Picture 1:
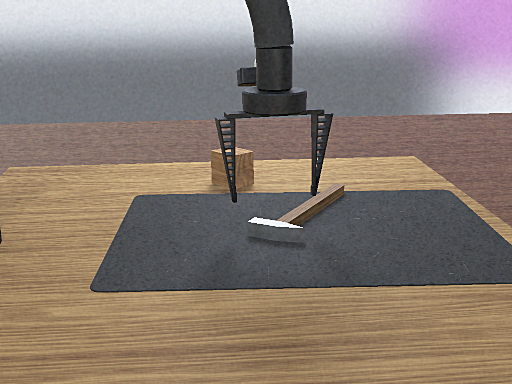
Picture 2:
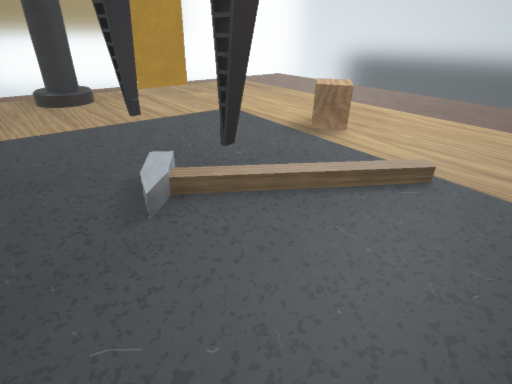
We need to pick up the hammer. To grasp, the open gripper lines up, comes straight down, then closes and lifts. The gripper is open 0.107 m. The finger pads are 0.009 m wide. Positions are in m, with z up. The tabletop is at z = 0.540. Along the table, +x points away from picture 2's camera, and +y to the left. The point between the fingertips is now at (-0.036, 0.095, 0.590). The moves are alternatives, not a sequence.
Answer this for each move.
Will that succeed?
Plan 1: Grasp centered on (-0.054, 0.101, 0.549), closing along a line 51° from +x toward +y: Yes
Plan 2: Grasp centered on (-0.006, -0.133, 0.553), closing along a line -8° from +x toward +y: No
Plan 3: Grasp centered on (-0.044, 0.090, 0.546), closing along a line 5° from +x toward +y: Yes
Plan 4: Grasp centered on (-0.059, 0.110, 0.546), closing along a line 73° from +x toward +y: Yes
